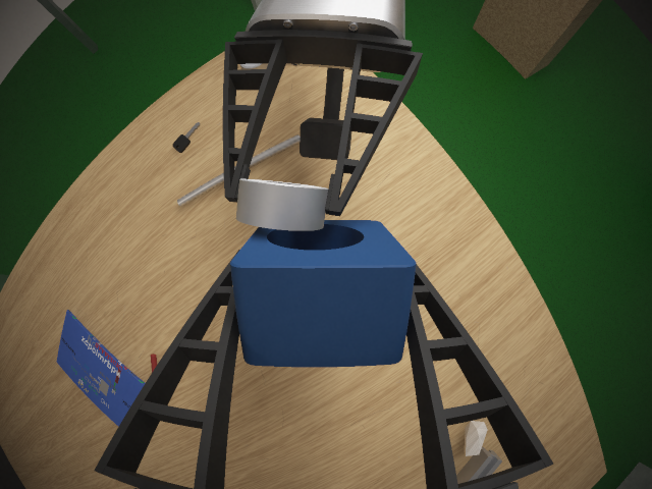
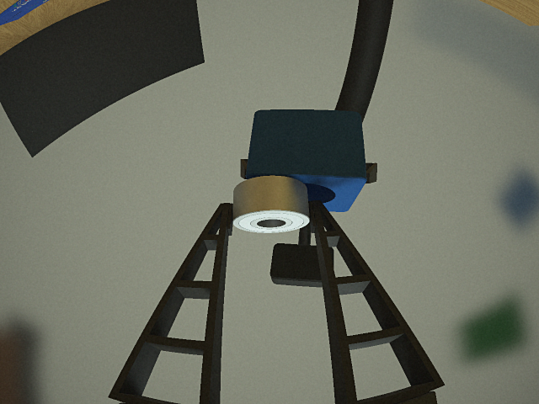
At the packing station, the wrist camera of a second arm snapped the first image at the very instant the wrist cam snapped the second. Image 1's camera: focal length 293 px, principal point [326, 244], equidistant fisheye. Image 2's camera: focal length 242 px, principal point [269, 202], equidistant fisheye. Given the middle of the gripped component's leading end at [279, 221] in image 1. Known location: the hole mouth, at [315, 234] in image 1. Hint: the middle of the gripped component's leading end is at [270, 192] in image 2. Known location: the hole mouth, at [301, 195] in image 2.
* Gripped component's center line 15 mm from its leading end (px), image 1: [283, 185]
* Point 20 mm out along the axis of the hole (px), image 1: [315, 181]
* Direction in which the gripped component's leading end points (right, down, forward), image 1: [-0.13, 0.97, 0.22]
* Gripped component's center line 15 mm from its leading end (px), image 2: [271, 222]
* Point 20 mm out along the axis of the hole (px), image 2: [298, 232]
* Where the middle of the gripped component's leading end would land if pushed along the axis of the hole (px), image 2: [270, 187]
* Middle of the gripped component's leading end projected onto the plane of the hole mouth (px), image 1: [280, 228]
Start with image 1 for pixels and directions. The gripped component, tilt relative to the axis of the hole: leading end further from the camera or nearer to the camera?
Nearer
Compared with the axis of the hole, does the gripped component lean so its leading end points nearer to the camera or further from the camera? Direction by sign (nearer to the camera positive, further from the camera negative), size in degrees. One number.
4
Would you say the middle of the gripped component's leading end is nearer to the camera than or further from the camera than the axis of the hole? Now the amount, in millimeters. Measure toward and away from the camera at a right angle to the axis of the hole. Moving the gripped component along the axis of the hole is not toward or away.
Further, 11.6 mm
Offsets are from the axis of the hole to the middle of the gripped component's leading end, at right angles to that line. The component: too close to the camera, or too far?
Too far
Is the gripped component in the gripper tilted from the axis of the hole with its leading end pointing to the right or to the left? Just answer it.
Left
